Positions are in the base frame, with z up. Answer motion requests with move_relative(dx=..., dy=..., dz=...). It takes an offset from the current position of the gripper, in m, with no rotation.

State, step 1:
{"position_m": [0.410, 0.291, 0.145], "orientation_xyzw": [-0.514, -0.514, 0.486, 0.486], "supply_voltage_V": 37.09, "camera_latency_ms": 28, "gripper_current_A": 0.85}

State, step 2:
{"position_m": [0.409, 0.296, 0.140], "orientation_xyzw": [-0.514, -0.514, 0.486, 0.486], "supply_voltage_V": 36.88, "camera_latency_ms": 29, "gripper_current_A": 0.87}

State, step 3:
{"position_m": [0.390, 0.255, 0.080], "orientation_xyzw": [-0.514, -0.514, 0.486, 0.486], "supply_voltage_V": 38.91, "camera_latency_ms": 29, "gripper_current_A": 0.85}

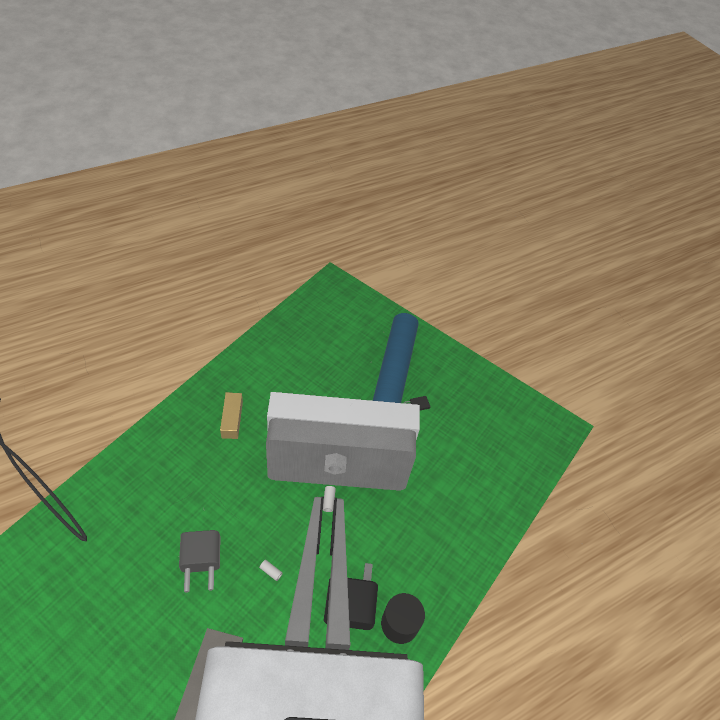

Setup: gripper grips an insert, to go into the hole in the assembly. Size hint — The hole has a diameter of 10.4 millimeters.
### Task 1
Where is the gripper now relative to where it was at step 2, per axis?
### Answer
[-0.019, -0.041, -0.060]
